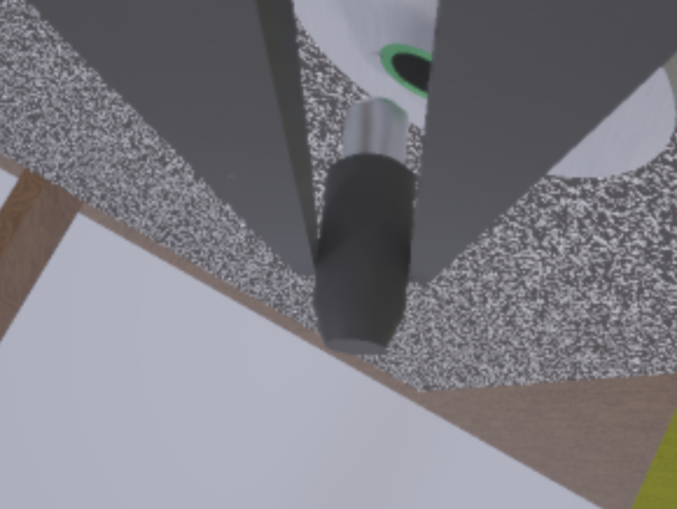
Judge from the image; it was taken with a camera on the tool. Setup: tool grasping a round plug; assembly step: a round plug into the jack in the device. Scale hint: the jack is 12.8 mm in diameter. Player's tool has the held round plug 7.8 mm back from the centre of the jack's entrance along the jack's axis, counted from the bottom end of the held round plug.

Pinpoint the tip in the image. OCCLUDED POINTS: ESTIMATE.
(378, 107)

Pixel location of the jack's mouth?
(421, 74)

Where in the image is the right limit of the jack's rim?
(451, 91)

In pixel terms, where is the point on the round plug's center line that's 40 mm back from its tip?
(358, 310)

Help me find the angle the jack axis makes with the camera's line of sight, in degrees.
64°

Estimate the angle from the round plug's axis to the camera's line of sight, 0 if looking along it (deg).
62°

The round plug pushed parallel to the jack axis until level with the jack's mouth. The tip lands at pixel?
(396, 73)

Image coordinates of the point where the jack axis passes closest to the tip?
(403, 109)

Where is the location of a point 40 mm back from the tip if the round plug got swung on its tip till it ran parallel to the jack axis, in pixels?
(278, 290)

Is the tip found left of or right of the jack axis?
Left

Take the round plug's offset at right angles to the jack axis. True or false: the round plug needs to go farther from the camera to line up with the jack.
False

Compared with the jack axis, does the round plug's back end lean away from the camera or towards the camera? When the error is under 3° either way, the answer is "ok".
Towards

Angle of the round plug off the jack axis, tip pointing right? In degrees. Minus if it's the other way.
-21

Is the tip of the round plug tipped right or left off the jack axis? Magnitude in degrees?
Left, 21°
